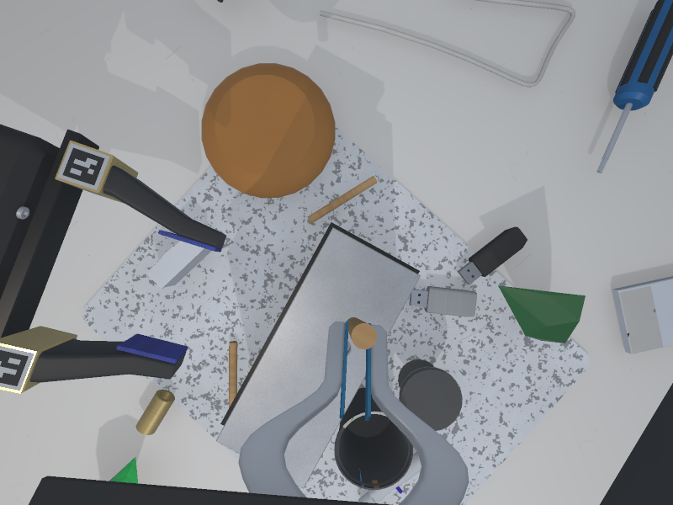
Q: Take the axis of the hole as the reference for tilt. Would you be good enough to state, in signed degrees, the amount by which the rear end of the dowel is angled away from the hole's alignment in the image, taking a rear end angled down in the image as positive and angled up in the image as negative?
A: -10°
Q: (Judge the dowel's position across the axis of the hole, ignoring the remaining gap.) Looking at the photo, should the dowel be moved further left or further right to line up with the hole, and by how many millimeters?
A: Further left, 4 mm
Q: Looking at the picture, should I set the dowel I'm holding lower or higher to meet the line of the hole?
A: lower
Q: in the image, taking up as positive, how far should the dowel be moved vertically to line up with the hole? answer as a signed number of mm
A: -17 mm
